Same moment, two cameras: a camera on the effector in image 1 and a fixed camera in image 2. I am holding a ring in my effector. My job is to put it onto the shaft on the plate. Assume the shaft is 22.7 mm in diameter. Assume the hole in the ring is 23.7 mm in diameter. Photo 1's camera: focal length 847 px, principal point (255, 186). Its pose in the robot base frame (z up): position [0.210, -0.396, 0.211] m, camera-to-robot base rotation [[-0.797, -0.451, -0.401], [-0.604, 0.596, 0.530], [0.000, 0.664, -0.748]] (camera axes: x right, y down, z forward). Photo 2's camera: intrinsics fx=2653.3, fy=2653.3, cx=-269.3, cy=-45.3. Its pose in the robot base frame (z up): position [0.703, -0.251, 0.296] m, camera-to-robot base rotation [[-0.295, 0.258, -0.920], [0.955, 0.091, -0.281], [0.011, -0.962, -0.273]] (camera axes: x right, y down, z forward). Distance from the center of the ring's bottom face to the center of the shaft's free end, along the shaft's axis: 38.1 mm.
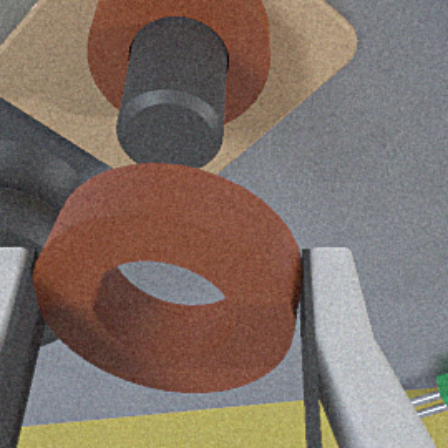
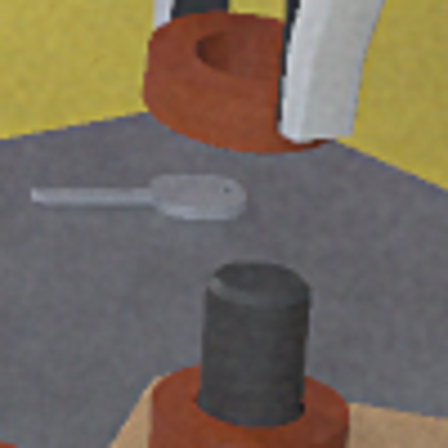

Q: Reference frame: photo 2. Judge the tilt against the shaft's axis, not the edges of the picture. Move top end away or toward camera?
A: away
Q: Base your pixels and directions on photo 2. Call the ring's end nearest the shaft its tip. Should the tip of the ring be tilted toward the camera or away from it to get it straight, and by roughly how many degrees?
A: Toward the camera, 7°
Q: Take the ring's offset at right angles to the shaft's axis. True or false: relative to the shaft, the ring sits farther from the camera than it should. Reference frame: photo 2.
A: True
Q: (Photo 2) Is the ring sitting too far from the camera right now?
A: Yes
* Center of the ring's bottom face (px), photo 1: (178, 258)
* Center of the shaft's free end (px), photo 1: (169, 139)
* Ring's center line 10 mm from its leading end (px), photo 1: (165, 302)
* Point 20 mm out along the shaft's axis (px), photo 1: (161, 204)
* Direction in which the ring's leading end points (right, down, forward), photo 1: [0.15, -0.65, 0.74]
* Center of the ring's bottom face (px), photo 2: (242, 106)
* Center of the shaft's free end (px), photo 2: (258, 277)
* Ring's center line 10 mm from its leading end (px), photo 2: (248, 64)
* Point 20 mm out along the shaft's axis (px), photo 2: (265, 191)
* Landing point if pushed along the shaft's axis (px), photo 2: (231, 271)
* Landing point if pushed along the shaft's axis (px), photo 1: (191, 124)
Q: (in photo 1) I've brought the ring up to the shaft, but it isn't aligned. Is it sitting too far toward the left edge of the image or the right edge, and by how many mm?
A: The right edge, 4.2 mm
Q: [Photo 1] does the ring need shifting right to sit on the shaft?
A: no
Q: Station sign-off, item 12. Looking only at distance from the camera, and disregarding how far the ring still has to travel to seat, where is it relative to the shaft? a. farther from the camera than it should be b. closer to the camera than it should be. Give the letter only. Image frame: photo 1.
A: b
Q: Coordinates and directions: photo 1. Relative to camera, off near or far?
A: Near
